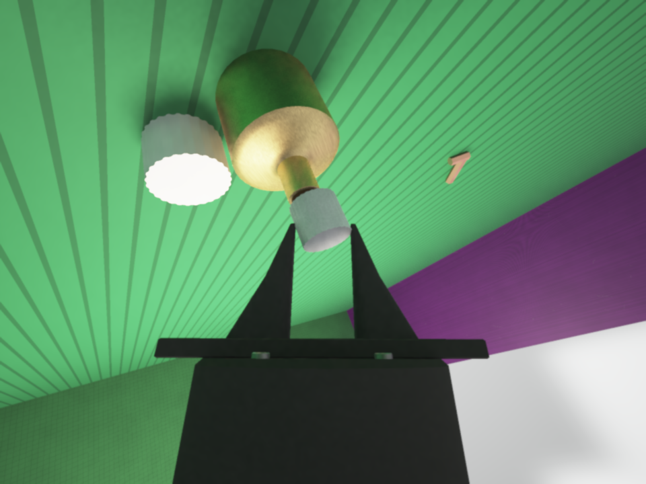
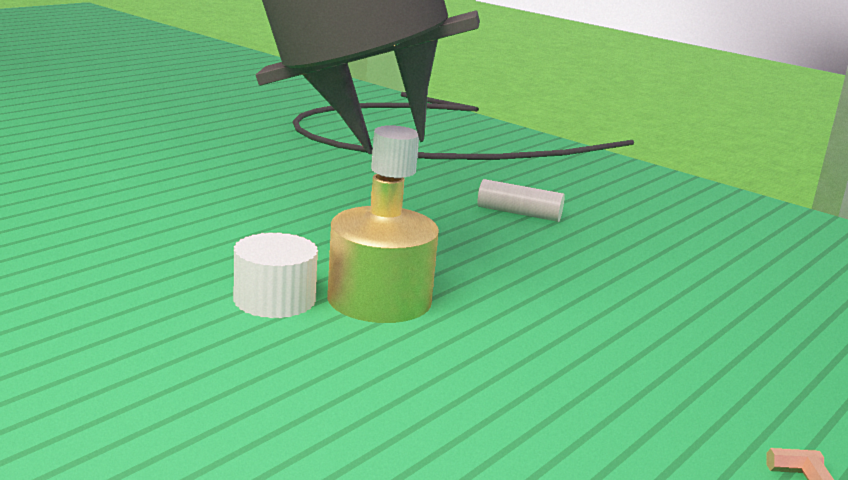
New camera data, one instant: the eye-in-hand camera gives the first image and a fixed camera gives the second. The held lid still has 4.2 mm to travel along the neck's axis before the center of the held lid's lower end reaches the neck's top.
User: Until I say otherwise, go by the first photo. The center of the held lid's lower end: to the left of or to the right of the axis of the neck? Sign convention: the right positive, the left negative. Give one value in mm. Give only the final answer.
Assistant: 2.2
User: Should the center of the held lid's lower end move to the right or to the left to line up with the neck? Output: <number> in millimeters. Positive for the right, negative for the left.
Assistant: -2.2
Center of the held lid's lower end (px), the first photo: (312, 203)
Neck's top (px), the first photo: (305, 197)
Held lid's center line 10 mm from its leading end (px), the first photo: (320, 221)
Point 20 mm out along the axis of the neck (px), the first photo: (319, 234)
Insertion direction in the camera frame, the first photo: [-0.34, -0.86, 0.39]
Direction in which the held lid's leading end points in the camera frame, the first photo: [-0.35, -0.86, 0.36]
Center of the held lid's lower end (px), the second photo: (393, 169)
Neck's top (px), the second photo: (388, 177)
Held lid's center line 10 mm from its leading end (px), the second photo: (395, 150)
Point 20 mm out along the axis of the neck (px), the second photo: (391, 138)
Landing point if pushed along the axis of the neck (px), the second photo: (392, 177)
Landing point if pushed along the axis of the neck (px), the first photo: (309, 195)
